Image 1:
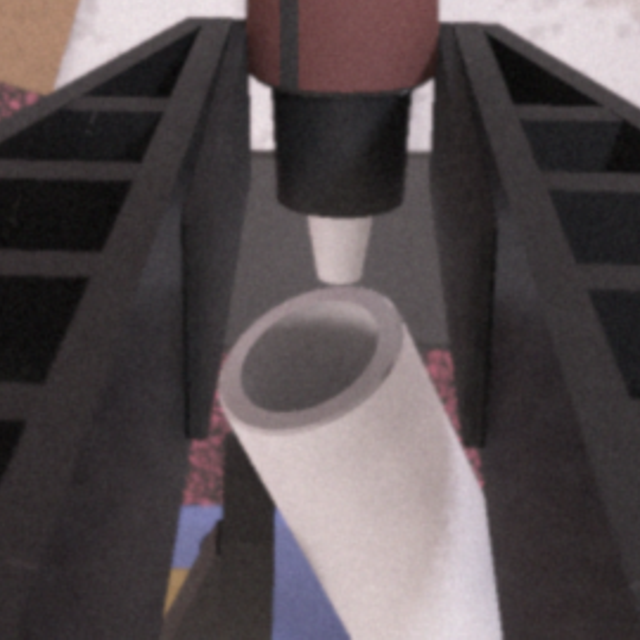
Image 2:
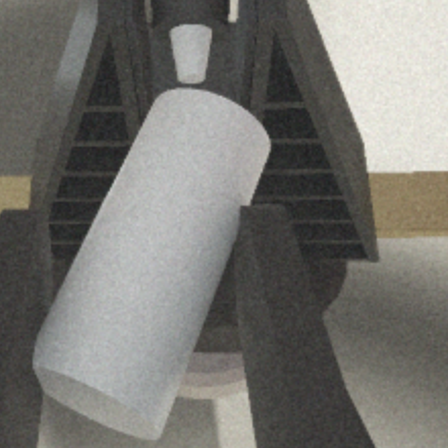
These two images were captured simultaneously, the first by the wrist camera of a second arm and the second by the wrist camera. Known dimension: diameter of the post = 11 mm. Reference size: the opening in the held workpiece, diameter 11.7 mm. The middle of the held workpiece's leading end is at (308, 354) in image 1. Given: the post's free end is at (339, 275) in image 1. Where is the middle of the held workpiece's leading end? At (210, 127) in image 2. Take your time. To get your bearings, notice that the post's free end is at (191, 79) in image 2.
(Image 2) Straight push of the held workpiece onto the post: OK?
Not yet. Tilt the held workpiece's rear end 21.4° right and 17.4° to the far side, pivoting on its leading end. Shift the held workpiece 2 mm left and 1 mm to the near side. Then guide it straight on.
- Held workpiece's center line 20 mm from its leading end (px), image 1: (395, 523)
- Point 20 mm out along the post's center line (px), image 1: (336, 510)
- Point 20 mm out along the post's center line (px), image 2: (193, 238)
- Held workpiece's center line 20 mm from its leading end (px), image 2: (149, 267)
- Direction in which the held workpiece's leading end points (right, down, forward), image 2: [0.41, -0.75, 0.52]
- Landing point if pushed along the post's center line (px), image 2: (209, 81)
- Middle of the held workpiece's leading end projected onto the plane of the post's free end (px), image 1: (309, 280)
